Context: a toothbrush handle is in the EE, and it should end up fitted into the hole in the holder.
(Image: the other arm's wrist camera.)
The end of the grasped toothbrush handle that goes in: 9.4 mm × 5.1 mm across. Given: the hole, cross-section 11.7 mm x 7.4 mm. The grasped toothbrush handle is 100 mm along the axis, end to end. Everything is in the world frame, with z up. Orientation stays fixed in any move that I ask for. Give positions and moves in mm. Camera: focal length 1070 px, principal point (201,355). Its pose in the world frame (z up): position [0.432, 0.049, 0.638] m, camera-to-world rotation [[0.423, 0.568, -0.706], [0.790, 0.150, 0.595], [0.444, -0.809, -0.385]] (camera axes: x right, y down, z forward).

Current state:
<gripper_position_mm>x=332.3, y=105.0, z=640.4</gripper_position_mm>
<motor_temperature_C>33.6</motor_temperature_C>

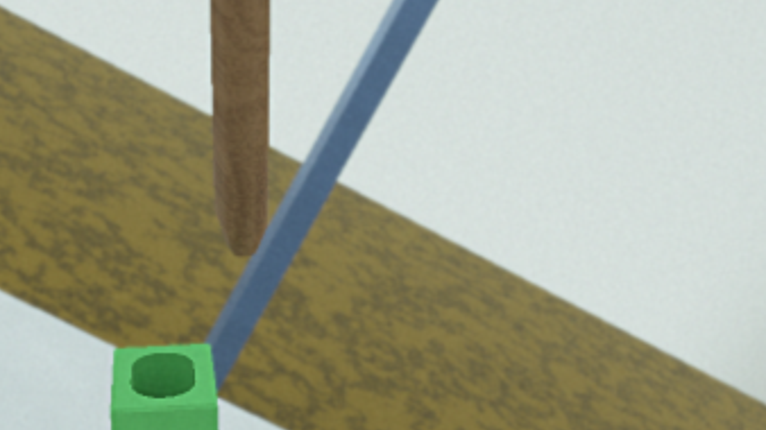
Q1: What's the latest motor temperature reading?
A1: 33.6 C

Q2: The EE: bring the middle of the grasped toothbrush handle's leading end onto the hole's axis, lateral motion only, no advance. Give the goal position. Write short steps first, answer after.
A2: Now at x=332.3, y=105.0, z=640.4
Move by x=4.9, y=-12.2, z=-4.6
x: 332.3 + 4.9 = 337.2
y: 105.0 - 12.2 = 92.8
z: 640.4 - 4.6 = 635.8
So: x=337.2, y=92.8, z=635.8
